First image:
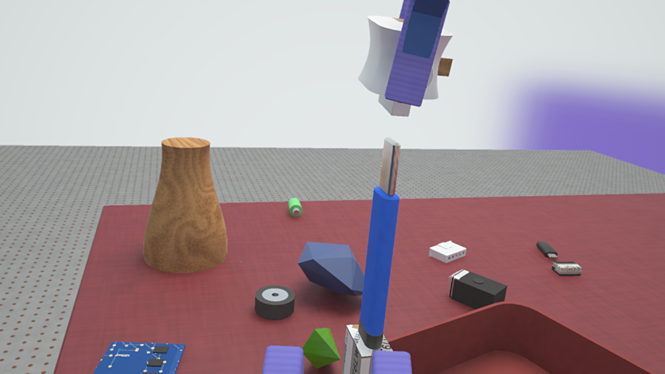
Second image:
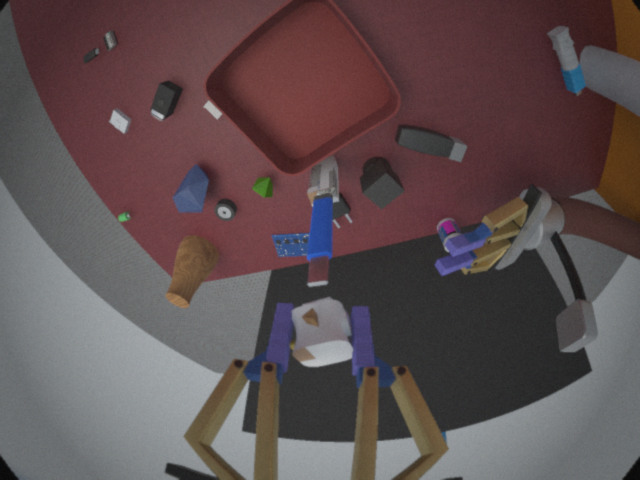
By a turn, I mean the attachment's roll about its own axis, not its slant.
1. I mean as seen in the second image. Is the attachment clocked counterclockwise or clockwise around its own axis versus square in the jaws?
counterclockwise
